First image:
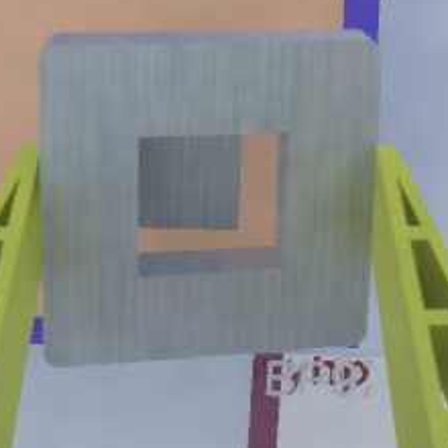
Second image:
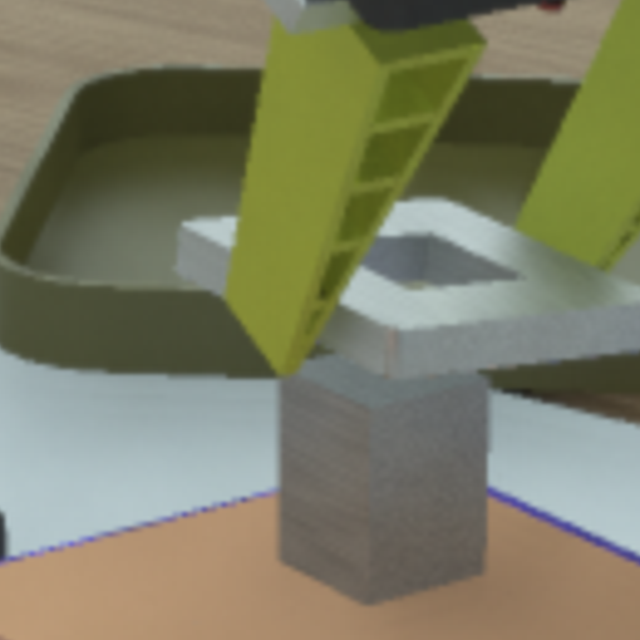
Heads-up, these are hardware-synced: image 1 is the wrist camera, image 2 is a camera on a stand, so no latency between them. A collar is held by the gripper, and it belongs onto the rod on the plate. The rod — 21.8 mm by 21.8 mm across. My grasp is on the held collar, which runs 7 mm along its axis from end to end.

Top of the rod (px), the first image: (176, 167)
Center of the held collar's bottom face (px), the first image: (208, 184)
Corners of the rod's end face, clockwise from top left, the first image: (113, 103), (243, 107), (238, 230), (110, 227)
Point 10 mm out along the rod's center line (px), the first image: (173, 189)
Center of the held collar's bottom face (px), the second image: (413, 309)
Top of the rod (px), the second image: (384, 372)
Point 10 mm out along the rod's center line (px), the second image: (385, 306)
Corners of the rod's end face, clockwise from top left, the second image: (278, 366), (397, 338), (490, 378), (370, 408)
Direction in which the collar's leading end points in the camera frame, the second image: [-0.13, 0.93, 0.34]
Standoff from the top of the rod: 8.4 mm
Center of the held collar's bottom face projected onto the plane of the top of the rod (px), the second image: (412, 364)
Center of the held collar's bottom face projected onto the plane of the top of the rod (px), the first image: (208, 166)

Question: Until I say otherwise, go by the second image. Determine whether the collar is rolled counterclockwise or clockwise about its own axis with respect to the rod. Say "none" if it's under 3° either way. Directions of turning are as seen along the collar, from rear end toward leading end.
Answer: none

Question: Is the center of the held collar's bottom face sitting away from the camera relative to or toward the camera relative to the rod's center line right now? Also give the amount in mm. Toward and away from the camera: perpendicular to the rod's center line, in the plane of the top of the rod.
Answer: Away, 3.6 mm

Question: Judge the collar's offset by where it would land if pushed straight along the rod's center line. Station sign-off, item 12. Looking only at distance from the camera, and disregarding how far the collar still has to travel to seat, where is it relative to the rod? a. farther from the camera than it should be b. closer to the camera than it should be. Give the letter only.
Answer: a

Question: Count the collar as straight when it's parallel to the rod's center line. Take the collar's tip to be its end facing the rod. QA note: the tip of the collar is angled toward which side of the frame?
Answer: Left

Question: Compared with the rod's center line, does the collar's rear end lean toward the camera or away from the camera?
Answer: Away

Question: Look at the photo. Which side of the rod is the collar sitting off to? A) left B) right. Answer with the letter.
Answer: B

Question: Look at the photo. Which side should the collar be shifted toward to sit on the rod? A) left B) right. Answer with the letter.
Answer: A

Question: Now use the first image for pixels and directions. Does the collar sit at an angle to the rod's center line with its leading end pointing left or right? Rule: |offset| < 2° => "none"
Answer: Left

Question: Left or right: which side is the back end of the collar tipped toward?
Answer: Right

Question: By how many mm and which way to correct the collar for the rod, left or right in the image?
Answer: 5.4 mm left
